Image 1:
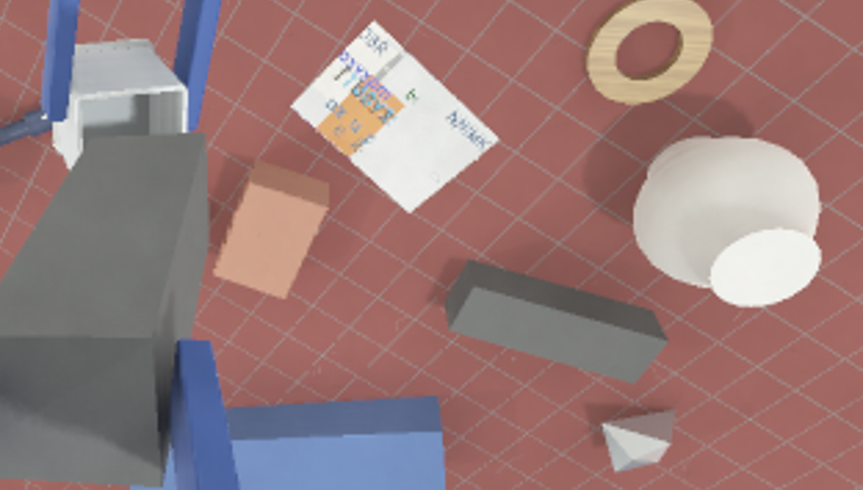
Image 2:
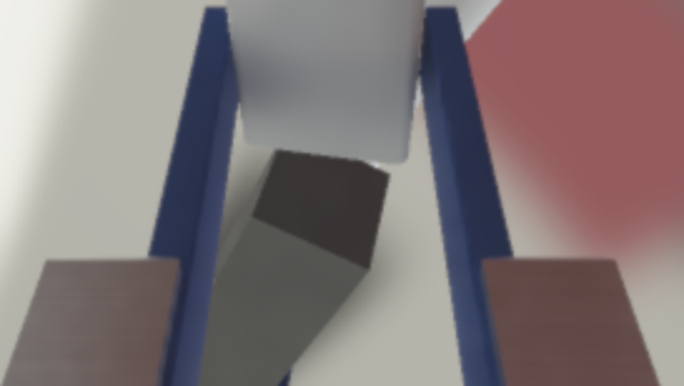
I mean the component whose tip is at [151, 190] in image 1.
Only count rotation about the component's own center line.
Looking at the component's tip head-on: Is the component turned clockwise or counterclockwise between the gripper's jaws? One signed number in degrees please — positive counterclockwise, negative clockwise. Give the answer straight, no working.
-7.4
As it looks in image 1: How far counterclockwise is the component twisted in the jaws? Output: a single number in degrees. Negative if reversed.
7.4
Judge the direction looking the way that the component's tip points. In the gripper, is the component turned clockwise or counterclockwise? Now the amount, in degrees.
counterclockwise, 7.4°
